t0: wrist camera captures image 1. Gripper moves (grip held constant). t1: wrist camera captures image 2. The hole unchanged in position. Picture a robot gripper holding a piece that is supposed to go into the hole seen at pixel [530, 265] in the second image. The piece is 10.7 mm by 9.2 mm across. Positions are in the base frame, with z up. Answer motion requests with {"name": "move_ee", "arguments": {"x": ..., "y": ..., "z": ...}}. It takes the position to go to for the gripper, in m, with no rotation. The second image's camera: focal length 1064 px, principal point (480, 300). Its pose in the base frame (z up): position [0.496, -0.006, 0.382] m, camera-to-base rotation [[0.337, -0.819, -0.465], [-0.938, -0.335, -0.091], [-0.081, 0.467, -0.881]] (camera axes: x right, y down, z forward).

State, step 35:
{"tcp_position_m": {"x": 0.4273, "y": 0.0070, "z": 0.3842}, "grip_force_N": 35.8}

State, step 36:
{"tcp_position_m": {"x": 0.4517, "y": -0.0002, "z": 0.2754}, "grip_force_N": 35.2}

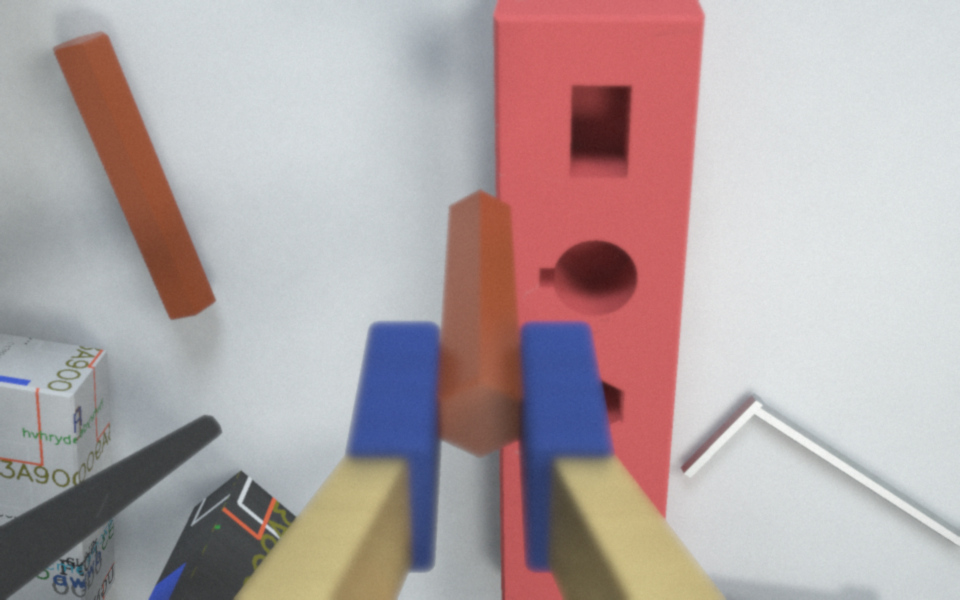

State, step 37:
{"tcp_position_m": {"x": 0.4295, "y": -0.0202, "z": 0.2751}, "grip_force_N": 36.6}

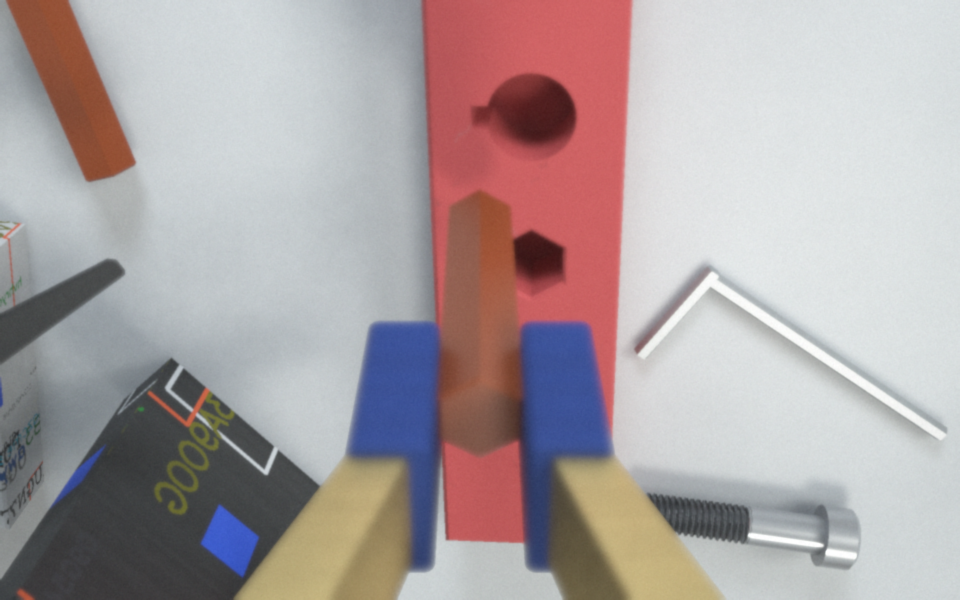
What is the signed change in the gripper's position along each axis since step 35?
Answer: {"x": 0.0022, "y": -0.0272, "z": -0.1091}
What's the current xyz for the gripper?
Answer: {"x": 0.4295, "y": -0.0202, "z": 0.2751}
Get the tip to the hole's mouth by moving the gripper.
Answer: {"name": "move_ee", "arguments": {"x": 0.4198, "y": -0.0317, "z": 0.2632}}
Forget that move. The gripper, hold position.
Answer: {"name": "move_ee", "arguments": {"x": 0.4295, "y": -0.0202, "z": 0.2751}}
